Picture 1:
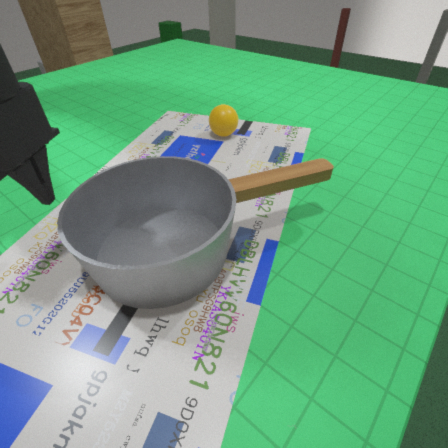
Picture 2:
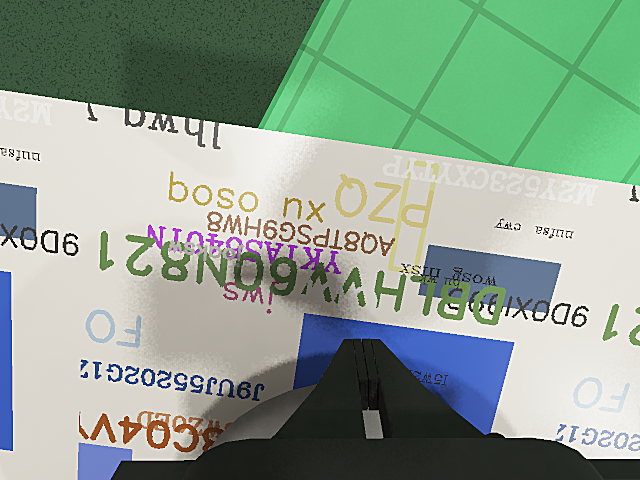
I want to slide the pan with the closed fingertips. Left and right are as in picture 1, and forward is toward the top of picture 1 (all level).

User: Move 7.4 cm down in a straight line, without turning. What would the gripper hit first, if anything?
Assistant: The table
